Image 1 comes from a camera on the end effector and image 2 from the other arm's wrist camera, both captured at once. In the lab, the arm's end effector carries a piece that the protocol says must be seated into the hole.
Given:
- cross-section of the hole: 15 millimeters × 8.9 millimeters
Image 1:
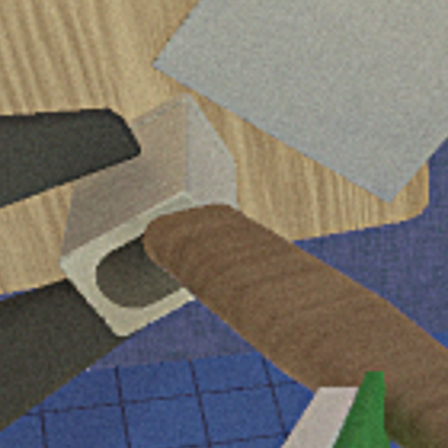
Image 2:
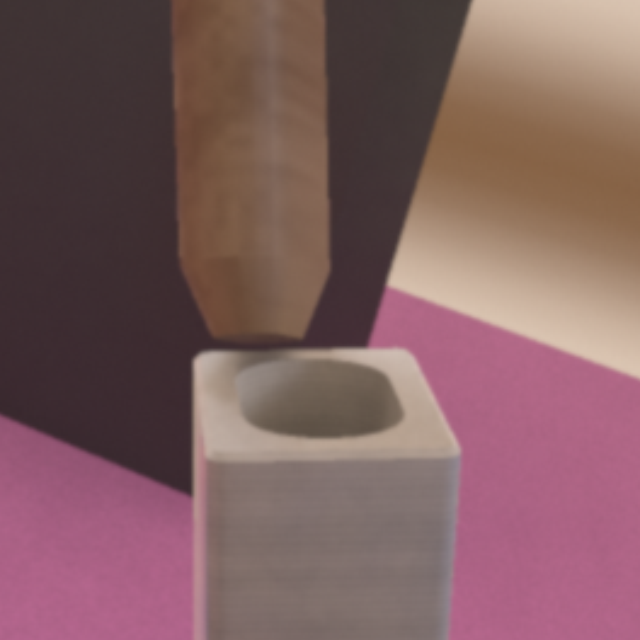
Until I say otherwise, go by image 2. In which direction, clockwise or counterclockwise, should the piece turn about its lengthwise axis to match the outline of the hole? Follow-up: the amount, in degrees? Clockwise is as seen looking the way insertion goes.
counterclockwise, 22.6 deg
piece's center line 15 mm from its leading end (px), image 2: [251, 72]
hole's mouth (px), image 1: [152, 267]
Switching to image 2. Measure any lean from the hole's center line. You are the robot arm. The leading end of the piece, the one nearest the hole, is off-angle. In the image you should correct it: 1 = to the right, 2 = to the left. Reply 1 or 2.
2
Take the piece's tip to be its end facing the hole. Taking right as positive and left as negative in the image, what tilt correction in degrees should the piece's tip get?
-2.5°
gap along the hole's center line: 1 mm
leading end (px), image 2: [258, 338]
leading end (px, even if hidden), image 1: [185, 228]
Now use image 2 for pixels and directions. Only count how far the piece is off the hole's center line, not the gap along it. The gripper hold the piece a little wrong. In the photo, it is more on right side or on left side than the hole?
Left side
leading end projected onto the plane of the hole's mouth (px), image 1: [185, 224]
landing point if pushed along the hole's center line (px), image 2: [258, 361]
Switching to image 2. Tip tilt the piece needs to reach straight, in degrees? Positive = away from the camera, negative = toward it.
+19.8°
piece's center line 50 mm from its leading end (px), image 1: [333, 334]
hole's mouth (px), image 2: [317, 396]
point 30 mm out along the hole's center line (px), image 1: [145, 382]
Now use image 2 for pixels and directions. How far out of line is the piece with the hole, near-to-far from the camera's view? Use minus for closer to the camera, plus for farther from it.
+7 mm
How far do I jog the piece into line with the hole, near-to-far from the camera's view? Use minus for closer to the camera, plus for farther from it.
-7 mm
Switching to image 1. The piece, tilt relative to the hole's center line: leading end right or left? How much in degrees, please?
left, 15.4 deg
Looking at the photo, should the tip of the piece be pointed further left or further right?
It should be pointed further right.
